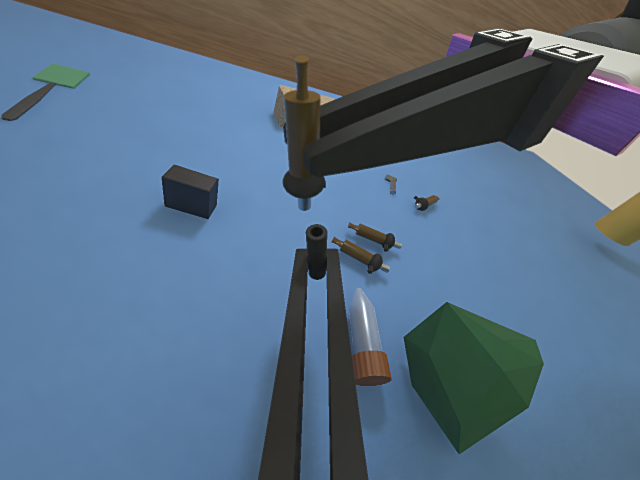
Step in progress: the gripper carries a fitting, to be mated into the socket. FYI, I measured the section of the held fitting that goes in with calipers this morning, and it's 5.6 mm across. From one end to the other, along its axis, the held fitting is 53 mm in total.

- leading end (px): [304, 206]
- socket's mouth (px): [316, 231]
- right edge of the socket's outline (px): [322, 231]
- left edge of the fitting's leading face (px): [297, 206]
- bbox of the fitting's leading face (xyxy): [297, 202, 311, 211]
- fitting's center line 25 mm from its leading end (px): [303, 152]
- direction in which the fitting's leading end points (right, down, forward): [-0.03, 0.70, 0.71]
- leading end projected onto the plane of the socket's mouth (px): [306, 236]
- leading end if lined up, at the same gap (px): [315, 201]

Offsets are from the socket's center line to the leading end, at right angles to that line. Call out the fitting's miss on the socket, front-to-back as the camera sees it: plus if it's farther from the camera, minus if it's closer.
-2.6 mm

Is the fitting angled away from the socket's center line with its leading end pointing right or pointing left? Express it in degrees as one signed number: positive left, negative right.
+2

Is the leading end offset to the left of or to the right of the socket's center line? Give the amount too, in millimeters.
left, 4.9 mm

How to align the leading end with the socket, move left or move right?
right

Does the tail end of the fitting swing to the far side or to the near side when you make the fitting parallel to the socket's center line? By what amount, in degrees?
near side, 4°

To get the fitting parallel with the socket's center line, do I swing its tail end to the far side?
no
